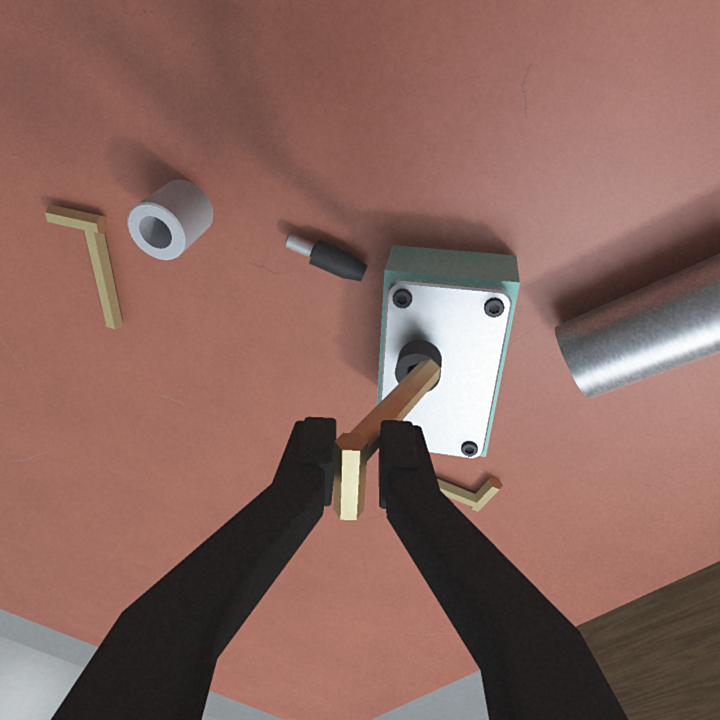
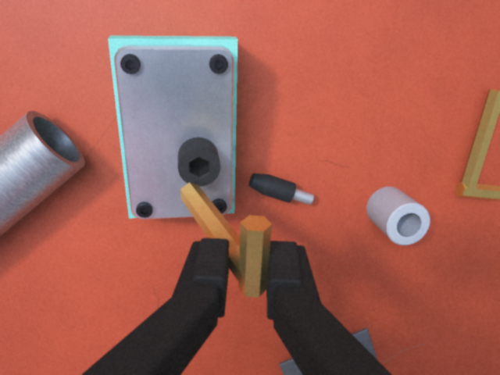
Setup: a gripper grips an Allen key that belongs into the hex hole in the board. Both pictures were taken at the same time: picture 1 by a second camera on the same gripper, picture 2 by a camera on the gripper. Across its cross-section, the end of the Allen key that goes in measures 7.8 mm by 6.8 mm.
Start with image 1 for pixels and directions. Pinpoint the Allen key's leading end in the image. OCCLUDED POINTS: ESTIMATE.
[430, 369]
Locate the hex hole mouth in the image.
[417, 374]
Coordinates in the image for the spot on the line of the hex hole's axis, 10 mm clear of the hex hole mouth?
[414, 389]
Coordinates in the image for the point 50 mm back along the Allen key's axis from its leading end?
[350, 455]
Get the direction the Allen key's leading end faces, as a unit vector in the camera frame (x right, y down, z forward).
[0.49, -0.39, 0.78]
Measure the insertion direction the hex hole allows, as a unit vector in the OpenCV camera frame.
[0.19, -0.47, 0.86]
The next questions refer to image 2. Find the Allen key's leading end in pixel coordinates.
[189, 191]
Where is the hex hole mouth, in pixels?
[199, 167]
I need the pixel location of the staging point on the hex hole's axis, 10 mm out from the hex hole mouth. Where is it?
[200, 180]
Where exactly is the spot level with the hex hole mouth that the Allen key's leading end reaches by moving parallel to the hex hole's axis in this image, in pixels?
[188, 182]
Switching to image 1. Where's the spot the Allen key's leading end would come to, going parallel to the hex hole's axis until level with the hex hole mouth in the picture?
[431, 359]
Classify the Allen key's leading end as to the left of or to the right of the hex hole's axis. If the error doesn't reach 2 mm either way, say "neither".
Right
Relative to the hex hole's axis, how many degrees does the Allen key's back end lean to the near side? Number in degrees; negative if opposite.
0.4
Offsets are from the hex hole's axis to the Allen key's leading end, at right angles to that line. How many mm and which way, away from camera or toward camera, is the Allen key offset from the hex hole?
6 mm toward the camera.
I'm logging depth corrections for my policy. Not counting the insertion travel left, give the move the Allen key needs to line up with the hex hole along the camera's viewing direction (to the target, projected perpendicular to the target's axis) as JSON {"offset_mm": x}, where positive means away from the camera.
{"offset_mm": 6}
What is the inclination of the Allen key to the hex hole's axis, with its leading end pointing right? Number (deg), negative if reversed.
18.5
